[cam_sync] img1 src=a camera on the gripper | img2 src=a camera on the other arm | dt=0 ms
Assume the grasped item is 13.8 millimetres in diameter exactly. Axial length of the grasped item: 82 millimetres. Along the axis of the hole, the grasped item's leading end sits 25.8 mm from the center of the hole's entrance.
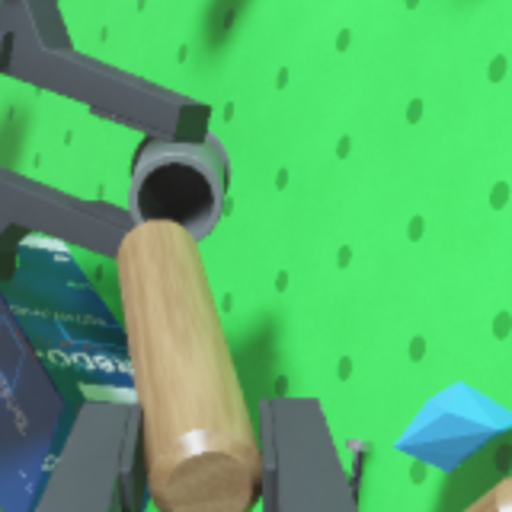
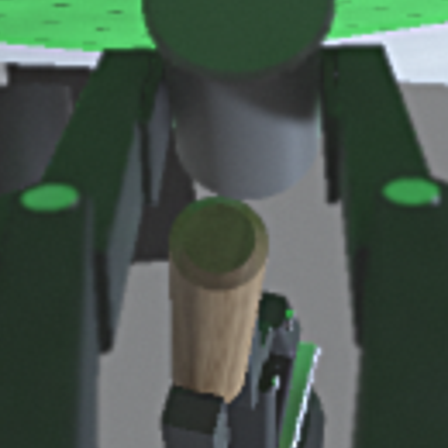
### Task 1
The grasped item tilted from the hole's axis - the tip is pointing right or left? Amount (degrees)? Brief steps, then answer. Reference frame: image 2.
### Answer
Tip at (219, 238)
50 mm back along its center line: (211, 330)
If it were straight, that would be at (233, 370)
The difference has a component of 18.9 px left
At about 6.02 px/mm, that's 18.9 / 6.02 = 3.1 mm
Its tail end leans asin(3.1 / 50) = 4° that way, so its tip points right
So: Right, 4°
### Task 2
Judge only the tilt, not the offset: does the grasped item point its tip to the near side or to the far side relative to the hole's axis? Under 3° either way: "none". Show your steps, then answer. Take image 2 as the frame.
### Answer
Tip at (219, 238)
50 mm back along its center line: (211, 330)
If it were straight, that would be at (233, 370)
The difference has a component of 40.4 px to the far side
At about 5.68 px/mm, that's 40.4 / 5.68 = 7.1 mm
Its tail end leans asin(7.1 / 50) = 8° that way, so its tip points to the near side
So: Near side
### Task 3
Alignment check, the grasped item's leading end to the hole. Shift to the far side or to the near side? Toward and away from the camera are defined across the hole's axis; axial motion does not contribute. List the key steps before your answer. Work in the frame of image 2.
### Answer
Tip at (219, 238), hole at (247, 137)
Gap along the axis ≈ 25.8 mm
Pushed straight in, it lands at (209, 146)
Its miss has a component of 5.5 px to the near side
Scale that way ≈ 7.1 px/mm
Offset = 5.5 / 7.1 = 0.8 mm
So: Far side
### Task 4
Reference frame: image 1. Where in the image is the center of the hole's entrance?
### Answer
(175, 200)
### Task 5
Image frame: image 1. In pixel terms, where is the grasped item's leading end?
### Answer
(157, 256)
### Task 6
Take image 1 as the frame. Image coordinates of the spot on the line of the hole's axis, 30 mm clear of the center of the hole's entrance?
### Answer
(169, 236)
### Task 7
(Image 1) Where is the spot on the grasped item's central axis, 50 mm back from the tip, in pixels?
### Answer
(184, 377)
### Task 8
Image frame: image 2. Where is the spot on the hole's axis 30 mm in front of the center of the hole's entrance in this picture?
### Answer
(254, 243)
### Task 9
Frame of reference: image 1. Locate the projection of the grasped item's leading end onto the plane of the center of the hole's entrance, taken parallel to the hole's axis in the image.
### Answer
(164, 223)
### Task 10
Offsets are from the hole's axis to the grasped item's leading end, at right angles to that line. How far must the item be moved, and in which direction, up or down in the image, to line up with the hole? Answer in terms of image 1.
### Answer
4.3 mm up
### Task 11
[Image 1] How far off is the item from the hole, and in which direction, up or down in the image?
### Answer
4.3 mm down
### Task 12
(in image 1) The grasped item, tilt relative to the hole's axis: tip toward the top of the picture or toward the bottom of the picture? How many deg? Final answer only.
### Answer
Up, 6°
